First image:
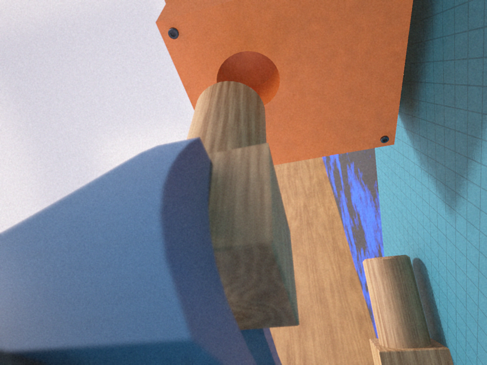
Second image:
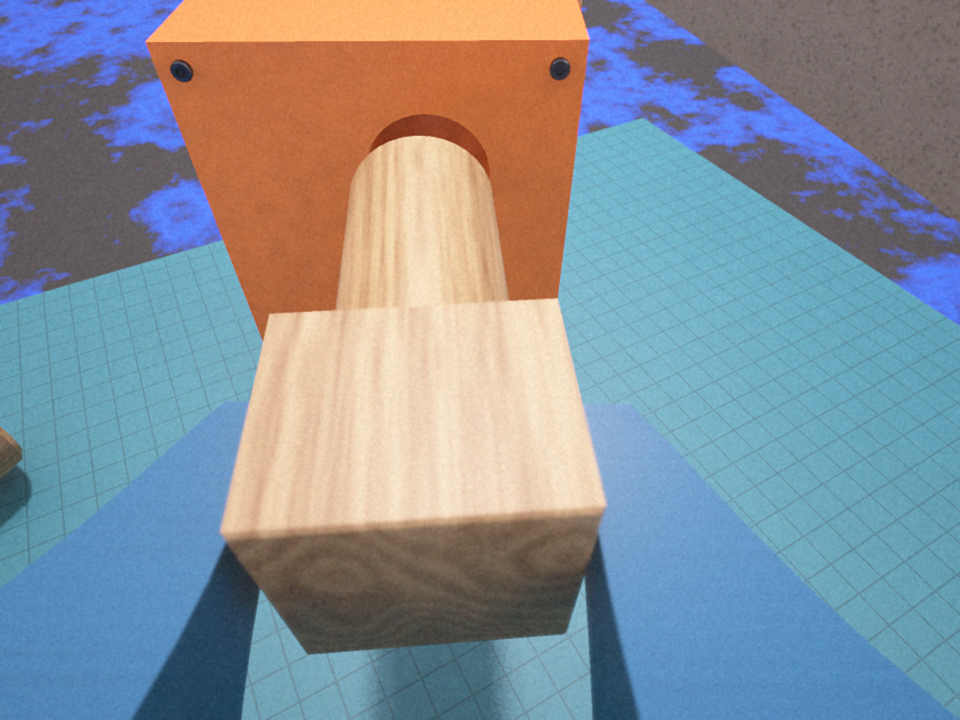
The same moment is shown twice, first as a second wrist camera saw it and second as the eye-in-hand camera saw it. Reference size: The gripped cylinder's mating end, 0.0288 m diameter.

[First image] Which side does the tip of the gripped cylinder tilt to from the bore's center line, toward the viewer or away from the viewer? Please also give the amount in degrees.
away, 4 degrees
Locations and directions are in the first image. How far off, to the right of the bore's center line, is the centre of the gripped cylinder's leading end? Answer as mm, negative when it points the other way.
-7
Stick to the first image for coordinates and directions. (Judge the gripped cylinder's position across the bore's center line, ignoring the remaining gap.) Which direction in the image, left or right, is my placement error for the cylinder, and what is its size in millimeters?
Left, 7 mm
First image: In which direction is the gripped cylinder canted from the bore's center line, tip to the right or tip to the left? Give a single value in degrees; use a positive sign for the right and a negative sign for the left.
1
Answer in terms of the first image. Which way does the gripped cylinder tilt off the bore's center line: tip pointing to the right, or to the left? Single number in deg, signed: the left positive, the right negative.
-1
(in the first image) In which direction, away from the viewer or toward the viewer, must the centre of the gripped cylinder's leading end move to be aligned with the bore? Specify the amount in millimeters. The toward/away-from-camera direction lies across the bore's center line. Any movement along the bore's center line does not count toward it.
toward, 2 mm
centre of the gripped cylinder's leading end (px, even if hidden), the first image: (230, 112)
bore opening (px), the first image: (248, 82)
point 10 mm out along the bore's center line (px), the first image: (248, 94)
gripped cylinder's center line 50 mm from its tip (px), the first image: (220, 199)
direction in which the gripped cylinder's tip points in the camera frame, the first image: [0.03, -0.68, 0.73]
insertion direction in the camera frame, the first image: [0.02, -0.73, 0.68]
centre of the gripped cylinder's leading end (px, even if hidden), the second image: (421, 198)
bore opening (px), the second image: (428, 173)
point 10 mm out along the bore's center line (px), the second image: (426, 197)
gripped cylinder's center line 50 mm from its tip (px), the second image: (425, 387)
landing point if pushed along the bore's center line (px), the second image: (427, 144)
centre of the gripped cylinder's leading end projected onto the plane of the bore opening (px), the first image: (232, 85)
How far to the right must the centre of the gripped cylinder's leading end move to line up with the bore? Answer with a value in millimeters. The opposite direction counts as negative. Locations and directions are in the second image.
1
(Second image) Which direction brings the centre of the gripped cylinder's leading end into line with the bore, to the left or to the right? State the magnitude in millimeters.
right, 1 mm
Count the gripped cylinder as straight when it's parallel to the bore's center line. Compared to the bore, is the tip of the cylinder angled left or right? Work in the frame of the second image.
Left.
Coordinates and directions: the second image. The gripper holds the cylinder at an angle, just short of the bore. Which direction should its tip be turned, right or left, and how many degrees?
Right, 4 degrees
